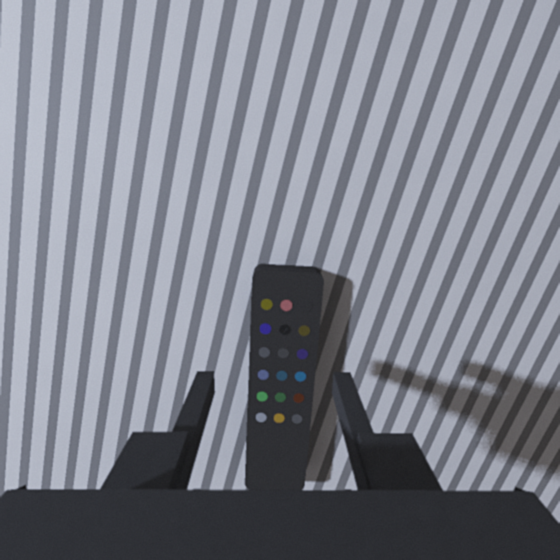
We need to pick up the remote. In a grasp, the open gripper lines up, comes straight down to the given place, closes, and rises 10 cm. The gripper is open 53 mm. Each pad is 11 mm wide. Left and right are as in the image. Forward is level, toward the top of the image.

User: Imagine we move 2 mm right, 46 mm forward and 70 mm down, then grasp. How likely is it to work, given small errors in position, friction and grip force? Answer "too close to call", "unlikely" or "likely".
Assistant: unlikely

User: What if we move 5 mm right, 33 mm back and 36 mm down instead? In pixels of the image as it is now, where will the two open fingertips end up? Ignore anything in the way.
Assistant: [237, 396] and [329, 397]

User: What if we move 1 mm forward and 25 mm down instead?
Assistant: [223, 352] and [325, 353]

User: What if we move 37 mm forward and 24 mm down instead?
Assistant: [219, 285] and [327, 287]

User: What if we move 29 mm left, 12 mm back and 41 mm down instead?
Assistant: [177, 359] and [269, 360]

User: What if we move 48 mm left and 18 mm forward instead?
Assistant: [102, 343] and [224, 344]

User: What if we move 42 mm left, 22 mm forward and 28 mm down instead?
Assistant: [139, 313] and [243, 314]

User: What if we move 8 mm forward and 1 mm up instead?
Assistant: [214, 365] and [333, 366]
